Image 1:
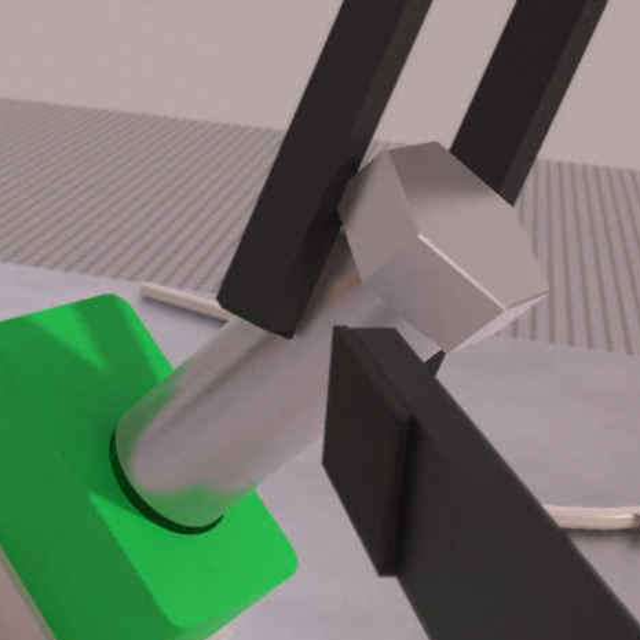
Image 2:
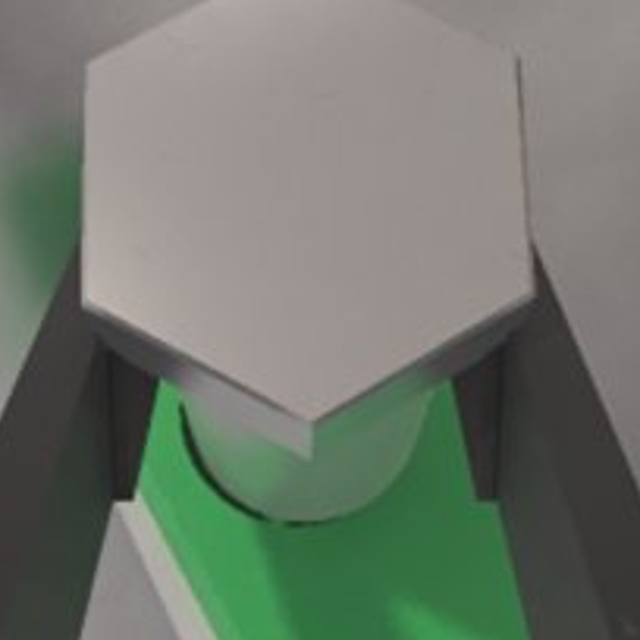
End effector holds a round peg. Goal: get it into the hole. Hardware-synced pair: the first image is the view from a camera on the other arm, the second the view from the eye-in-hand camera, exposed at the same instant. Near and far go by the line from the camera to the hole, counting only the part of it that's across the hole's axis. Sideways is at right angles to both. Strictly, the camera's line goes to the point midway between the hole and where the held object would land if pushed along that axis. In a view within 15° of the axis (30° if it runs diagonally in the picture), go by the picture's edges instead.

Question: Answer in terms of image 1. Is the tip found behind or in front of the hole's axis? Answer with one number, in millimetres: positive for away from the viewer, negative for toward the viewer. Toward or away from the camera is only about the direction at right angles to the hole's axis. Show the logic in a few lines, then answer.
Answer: Image 1: tip at [171, 465], hole at [169, 472]
Image 2: tip at [305, 407], hole at [295, 411]
Let g be the gap along the axis, d the offset away from image 1's camera, and s the offset downward in image 1
s ≈ -0.8 mm
In image 1 it looks 1.4 mm out along the axis: 0.74 g + 0.68 d = 1.4
In image 2 it looks 1.0 mm out along the axis: 0.25 g - 0.86 d + 0.44 s = 1.0
Solving: g = 2.6 mm, d = -0.8 mm
Final answer: -0.8
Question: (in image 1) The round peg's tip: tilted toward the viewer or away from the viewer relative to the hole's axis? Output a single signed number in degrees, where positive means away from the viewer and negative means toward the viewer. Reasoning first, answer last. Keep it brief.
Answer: If it were straight, the round peg would be seen about 48° from end-on
It's seen about 53° from end-on
Its back end leans 53 - 48 = 5° away from the viewer, so its tip points toward the viewer
Final answer: -5
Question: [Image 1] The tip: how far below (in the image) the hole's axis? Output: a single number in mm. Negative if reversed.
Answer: -0.8
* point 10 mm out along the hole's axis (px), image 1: [194, 449]
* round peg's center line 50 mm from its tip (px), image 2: [306, 304]
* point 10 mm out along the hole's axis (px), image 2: [301, 393]
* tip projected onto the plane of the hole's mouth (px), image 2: [304, 411]
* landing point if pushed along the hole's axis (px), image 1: [165, 471]
